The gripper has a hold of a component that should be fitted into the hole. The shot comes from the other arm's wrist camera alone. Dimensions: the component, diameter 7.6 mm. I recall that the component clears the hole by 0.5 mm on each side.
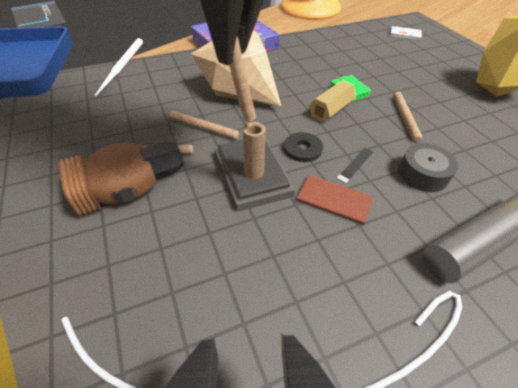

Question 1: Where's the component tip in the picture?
x=250, y=119
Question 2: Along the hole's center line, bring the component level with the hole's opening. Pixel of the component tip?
x=250, y=127
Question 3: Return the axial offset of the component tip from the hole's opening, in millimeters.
6.2 mm
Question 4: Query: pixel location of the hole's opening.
x=254, y=128
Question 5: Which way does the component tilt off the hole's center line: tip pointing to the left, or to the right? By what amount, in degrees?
Right, 12°
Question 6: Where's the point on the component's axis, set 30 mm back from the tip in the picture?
x=238, y=72
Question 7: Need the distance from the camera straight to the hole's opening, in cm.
20.2 cm
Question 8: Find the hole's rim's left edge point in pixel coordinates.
x=247, y=128
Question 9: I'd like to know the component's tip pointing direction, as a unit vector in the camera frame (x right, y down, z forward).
[0.19, 0.65, 0.73]
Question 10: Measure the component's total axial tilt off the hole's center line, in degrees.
12°
